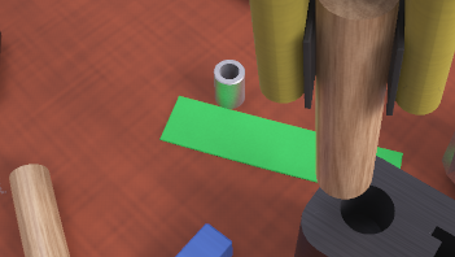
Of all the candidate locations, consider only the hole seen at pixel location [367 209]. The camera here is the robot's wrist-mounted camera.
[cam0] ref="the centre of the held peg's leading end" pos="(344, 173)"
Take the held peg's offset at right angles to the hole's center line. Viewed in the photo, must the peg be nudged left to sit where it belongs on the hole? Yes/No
No
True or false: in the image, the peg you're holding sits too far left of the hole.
True
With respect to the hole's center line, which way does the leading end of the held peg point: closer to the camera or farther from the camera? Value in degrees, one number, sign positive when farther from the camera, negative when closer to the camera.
4
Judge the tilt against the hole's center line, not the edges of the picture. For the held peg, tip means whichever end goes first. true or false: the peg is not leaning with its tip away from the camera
false
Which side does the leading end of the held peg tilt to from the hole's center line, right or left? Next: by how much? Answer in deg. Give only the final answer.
5° right
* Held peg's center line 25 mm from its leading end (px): (347, 129)
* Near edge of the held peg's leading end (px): (335, 197)
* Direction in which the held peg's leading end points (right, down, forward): [-0.03, 0.62, 0.79]
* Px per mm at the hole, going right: 3.2
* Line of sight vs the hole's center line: 28°
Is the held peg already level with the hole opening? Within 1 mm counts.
No
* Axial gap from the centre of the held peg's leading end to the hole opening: 16.4 mm
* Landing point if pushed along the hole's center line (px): (337, 198)
